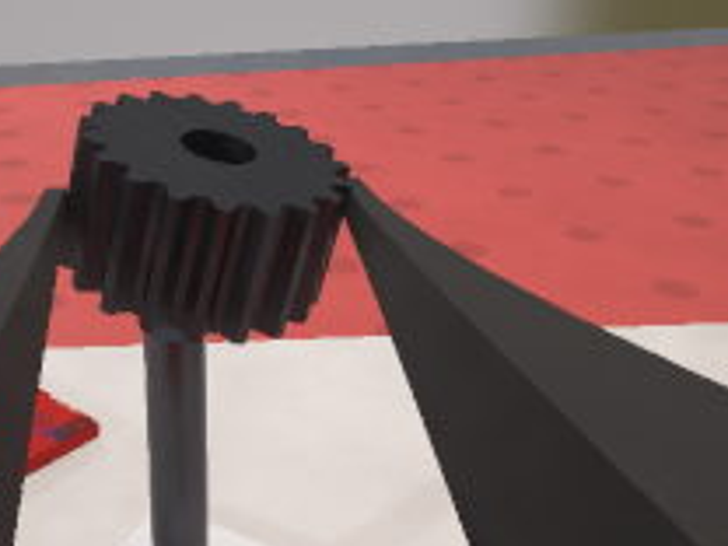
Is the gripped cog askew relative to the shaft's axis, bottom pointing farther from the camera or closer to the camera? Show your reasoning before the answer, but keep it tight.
If it were straight, the gripped cog would be seen about 66° from end-on
It's seen about 60° from end-on
Its tail end leans 66 - 60 = 6° closer to the camera, so its bottom points farther from the camera
Answer: Farther
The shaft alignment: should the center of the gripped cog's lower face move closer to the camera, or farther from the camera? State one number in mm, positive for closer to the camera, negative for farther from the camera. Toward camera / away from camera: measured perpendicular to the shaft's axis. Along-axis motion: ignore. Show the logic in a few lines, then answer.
Bottom at [190, 266], shaft at [174, 326]
Gap along the axis ≈ 19.1 mm
Pushed straight on, it lands at [193, 377]
Its miss has a component of 51.5 px closer to the camera
Scale that way ≈ 2.95 px/mm
Offset = 51.5 / 2.95 = 17.5 mm
Answer: -17.5
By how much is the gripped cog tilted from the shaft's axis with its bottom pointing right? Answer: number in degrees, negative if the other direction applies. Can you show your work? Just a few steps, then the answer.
Bottom at [190, 266]
20 mm back along its center line: [218, 147]
If it were straight, that would be at [188, 139]
The difference has a component of 29.9 px right
At about 7.01 px/mm, that's 29.9 / 7.01 = 4.3 mm
Its tail end leans asin(4.3 / 20) = 12° that way, so its bottom points left
Answer: -12
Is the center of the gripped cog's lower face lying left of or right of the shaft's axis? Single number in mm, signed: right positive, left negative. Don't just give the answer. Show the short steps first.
Bottom at [190, 266], shaft at [174, 326]
Gap along the axis ≈ 19.1 mm
Pushed straight on, it lands at [193, 377]
Its miss has a component of 17.5 px right
Scale that way ≈ 6.06 px/mm
Offset = 17.5 / 6.06 = 2.9 mm
Answer: 2.9
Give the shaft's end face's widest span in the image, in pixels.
62 px
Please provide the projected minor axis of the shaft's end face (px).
29 px
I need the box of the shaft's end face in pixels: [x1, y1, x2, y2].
[143, 312, 205, 341]
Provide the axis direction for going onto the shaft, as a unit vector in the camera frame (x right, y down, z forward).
[-0.01, 0.94, 0.33]
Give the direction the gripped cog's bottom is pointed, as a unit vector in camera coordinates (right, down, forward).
[-0.24, 0.88, 0.41]
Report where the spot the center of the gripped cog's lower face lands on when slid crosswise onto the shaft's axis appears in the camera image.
[171, 224]
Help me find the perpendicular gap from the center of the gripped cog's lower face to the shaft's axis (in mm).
17.7 mm
